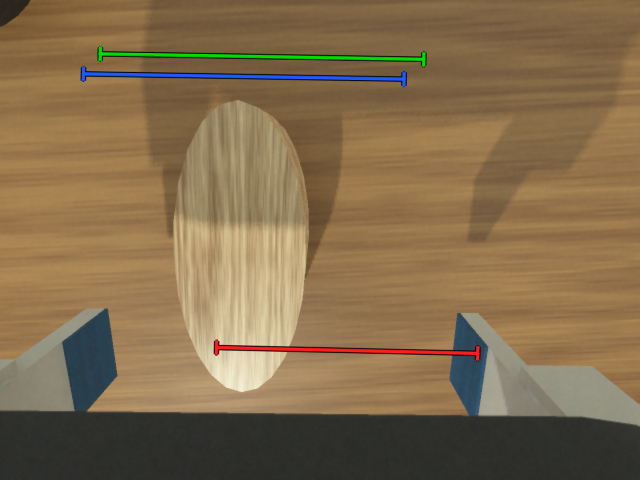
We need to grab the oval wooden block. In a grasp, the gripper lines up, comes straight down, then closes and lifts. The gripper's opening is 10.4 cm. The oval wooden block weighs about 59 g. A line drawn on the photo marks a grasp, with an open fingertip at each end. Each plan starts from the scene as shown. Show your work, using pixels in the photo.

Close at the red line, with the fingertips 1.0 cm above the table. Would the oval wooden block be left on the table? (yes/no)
Open fingertips: (216, 347) and (477, 353)
Way in: clear.
The fingers overlap it by 2.5 cm from their tips.
They meet a corner or a slope.
That's too steep for friction to hold.
Answer: yes

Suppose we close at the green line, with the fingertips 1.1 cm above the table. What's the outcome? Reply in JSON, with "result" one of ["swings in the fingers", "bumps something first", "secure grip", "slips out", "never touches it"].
Open fingertips: (100, 53) and (423, 59)
Way in: clear.
Between the pads: nothing. They close 0.4 cm to the side of it.
Answer: {"result": "never touches it"}
